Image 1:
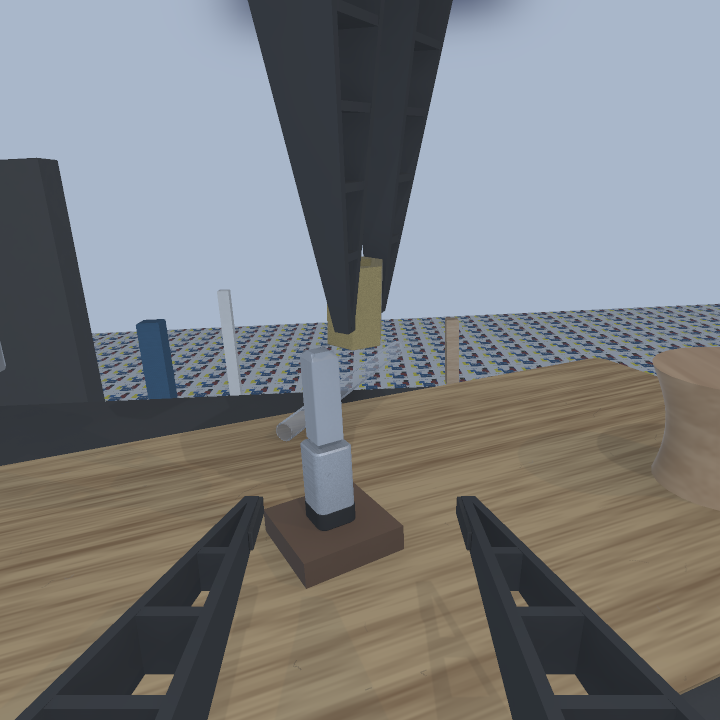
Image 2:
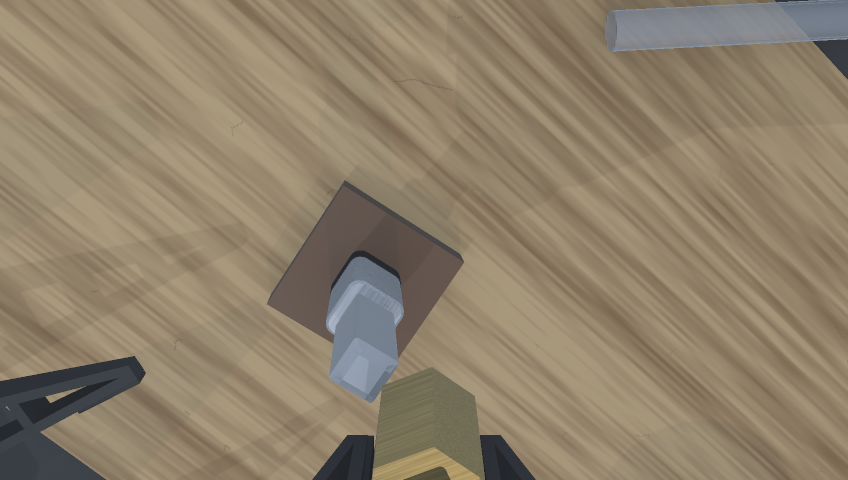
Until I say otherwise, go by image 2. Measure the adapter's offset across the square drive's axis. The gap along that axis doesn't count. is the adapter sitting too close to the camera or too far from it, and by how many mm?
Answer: too far from the camera, 7.9 mm
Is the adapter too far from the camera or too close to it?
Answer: Too far from the camera, by 7.9 mm.
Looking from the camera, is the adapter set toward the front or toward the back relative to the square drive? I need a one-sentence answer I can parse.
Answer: It is set toward the back.
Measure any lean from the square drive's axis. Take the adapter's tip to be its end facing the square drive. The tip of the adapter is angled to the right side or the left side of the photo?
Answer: It is angled to the right side.
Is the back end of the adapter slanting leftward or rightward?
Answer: It slants leftward.
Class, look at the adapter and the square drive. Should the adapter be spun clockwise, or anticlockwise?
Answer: anticlockwise
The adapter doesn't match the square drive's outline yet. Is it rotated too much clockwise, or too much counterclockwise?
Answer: It's rotated too much clockwise.
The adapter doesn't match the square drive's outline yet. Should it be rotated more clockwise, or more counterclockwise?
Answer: It should be rotated more counterclockwise.
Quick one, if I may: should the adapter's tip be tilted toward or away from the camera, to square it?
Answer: Away
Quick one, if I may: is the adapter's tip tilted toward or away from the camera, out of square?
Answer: Toward
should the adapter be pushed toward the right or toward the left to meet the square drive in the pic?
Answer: toward the left
